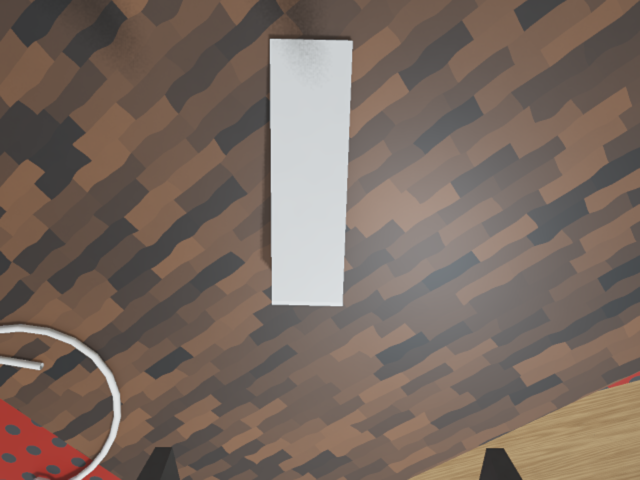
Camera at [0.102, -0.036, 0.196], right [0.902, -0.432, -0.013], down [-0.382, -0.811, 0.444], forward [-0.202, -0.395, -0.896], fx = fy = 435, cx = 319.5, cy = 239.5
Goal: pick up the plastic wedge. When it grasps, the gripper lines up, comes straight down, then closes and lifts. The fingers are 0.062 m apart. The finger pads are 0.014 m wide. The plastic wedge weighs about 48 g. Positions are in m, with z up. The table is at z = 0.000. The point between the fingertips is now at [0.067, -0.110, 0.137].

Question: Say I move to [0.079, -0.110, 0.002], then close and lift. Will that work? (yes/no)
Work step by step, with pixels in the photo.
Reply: Open fingertips: [285, 202] and [415, 201]
Their height above the table: 0.002 m
Way in: a finger hits the plastic wedge at [277, 229].
Answer: no

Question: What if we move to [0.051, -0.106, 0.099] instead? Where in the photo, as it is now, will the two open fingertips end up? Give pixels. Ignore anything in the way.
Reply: [165, 354] and [380, 354]

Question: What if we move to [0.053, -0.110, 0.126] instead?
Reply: [141, 443] and [405, 443]

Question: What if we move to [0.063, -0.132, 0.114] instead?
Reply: [236, 445] and [463, 446]
